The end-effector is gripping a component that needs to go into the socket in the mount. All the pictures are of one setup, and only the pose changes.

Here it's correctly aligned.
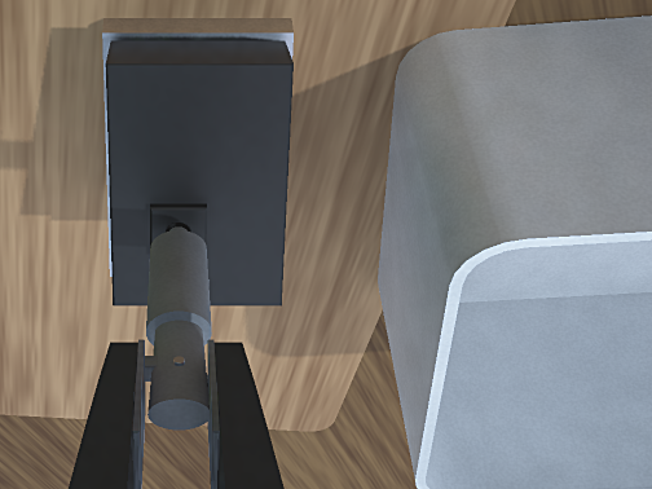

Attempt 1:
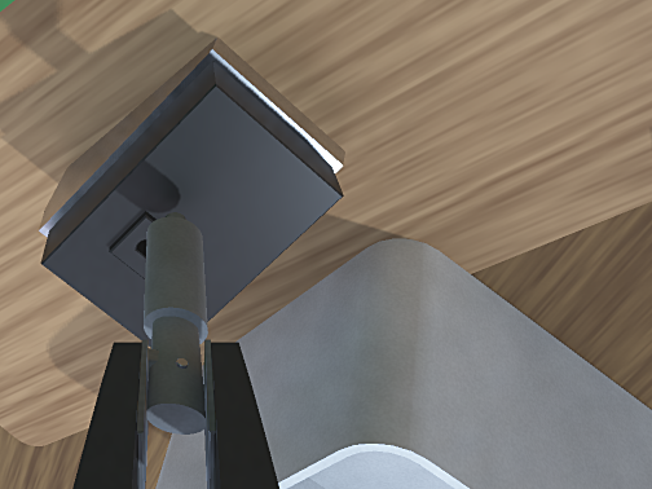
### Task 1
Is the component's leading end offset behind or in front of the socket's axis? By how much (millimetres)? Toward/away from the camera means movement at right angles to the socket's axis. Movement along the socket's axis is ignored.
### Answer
9.1 mm in front

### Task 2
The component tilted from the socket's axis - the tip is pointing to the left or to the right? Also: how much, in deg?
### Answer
0°
